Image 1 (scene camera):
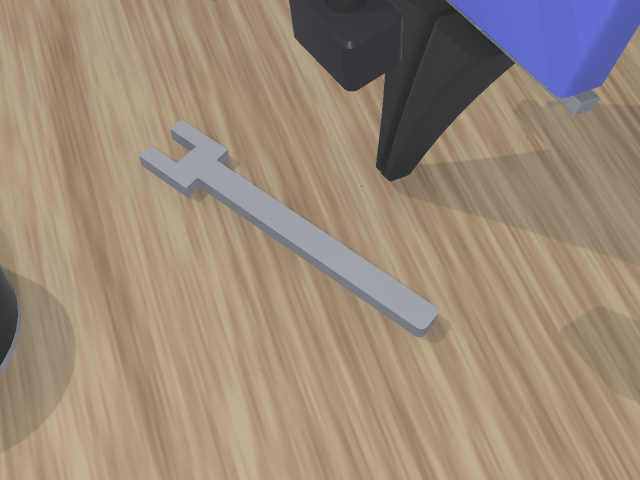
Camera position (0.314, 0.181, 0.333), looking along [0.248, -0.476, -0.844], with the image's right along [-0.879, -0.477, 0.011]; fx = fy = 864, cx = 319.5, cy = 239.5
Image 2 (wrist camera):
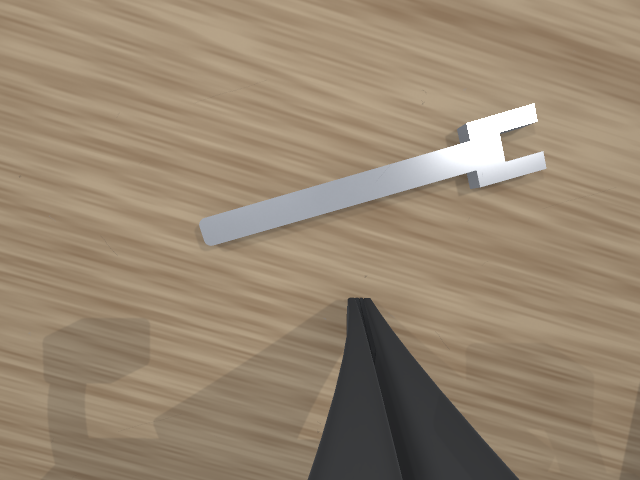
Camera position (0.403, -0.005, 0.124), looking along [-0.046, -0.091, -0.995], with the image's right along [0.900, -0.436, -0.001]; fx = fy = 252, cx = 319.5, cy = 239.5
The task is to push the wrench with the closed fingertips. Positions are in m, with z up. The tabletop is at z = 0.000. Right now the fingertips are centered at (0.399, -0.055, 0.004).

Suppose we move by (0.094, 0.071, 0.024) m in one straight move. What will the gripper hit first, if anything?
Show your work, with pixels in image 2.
Path of the gripper's tip: (358, 307) to (525, 43)
Height above the table: 0.004 m to 0.029 m
Nothing is in the way.
Answer: Nothing

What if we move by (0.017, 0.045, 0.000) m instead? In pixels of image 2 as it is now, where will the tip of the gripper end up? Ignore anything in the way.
(349, 208)

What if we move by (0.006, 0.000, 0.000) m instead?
(369, 302)
